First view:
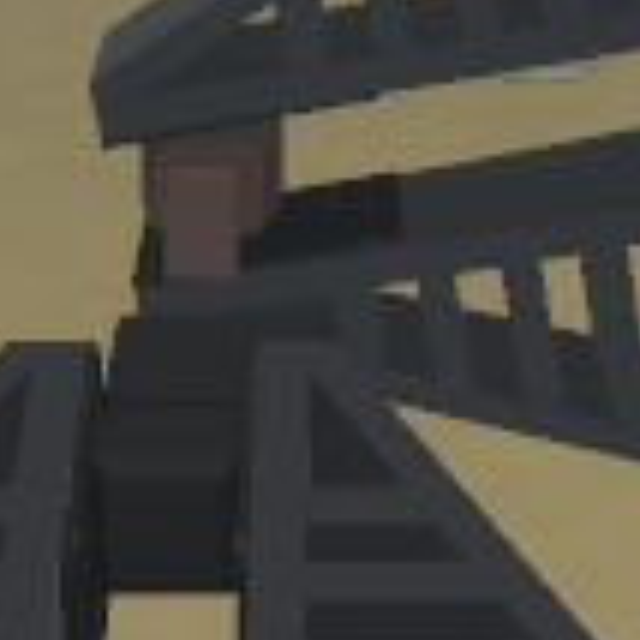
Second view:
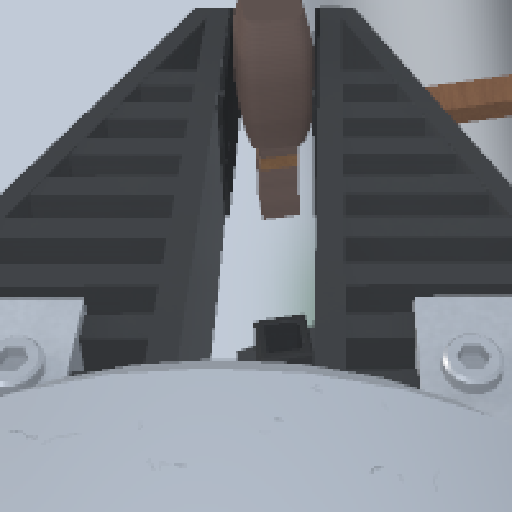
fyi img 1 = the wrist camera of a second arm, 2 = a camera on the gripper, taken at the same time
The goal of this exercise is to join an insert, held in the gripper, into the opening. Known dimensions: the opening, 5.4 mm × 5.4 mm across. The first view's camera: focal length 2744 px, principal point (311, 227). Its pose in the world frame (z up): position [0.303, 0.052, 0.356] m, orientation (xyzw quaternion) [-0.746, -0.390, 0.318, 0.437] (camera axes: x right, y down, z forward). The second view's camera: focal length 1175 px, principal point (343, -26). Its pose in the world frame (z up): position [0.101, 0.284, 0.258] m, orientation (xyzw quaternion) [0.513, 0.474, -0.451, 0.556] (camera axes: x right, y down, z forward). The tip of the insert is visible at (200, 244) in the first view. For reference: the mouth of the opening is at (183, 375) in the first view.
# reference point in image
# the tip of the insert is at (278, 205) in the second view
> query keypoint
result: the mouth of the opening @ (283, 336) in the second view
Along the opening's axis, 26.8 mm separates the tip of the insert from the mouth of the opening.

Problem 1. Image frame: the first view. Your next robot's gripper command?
It's lined up and straight, so push it straight in.

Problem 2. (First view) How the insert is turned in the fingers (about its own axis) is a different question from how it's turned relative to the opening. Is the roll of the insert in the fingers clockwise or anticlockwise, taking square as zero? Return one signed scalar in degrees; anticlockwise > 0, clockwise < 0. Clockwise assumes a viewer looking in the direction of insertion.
10.6

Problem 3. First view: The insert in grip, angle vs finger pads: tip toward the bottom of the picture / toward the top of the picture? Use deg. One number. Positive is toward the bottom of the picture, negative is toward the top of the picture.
-0.1
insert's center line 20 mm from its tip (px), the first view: (210, 168)
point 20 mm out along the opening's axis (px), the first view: (196, 275)
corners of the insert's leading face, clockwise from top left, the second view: (257, 195), (293, 190), (299, 215), (262, 220)
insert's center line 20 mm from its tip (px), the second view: (274, 91)
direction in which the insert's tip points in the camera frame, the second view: [0.00, 0.84, 0.54]
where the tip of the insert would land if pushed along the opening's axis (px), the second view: (283, 336)
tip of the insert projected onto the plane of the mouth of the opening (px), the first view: (183, 375)

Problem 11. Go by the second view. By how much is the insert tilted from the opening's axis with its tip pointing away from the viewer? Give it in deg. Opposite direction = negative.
0.0
